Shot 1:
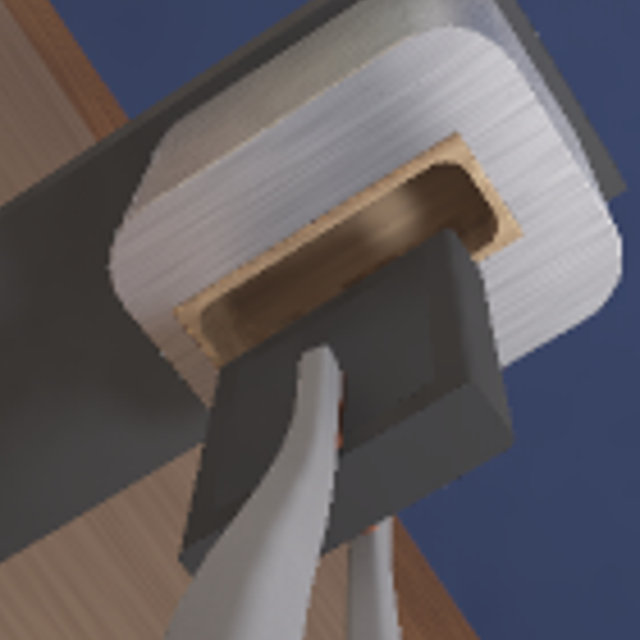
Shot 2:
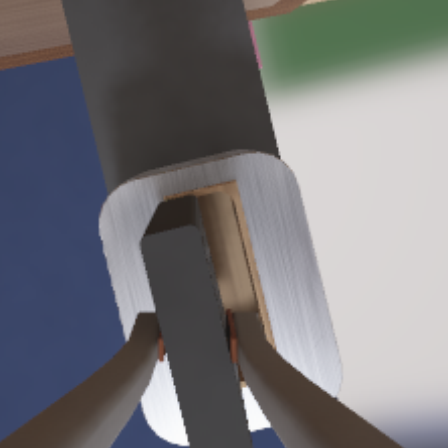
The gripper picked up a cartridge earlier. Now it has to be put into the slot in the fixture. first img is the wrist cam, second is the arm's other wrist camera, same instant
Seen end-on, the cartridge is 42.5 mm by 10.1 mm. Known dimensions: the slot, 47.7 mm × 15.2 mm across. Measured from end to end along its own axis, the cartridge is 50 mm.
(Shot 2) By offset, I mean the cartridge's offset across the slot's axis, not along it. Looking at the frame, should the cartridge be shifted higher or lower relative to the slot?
Lower
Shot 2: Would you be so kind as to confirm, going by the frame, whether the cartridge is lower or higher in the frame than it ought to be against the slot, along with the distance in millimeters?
Higher, 2.1 mm
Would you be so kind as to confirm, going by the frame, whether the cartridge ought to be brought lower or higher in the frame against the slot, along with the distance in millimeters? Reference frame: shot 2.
Lower, 2.1 mm
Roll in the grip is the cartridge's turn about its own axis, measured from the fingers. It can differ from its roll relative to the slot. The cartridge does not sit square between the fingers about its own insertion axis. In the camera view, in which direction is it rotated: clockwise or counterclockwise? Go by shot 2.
Counterclockwise
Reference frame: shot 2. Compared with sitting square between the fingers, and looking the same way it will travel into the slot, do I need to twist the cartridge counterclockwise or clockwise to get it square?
clockwise
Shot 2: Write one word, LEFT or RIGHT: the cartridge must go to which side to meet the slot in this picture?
RIGHT
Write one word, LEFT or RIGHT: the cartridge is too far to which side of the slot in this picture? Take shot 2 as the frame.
LEFT
